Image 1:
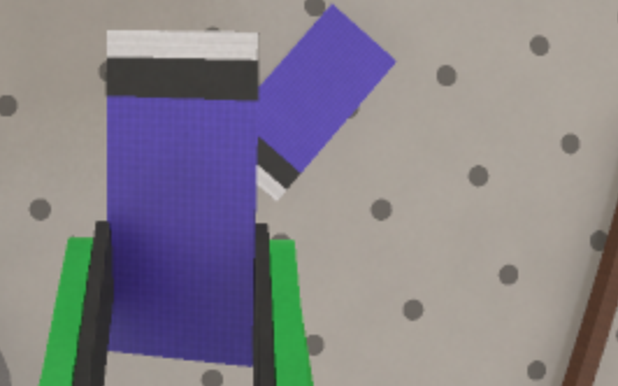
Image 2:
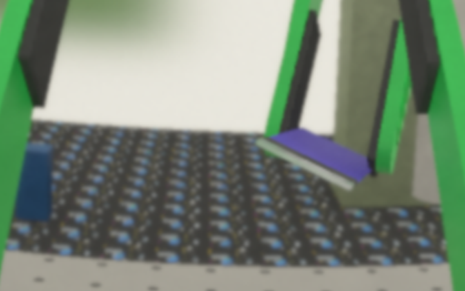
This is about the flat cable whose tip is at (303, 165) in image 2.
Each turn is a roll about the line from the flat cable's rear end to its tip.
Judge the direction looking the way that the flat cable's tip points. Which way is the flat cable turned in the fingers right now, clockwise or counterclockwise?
Counterclockwise
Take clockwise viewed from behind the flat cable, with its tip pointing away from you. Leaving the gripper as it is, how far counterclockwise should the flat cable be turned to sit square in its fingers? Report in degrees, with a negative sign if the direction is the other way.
-17.4
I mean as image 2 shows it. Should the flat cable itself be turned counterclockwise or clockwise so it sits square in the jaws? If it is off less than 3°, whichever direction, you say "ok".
Counterclockwise
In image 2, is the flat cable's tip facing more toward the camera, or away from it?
Toward
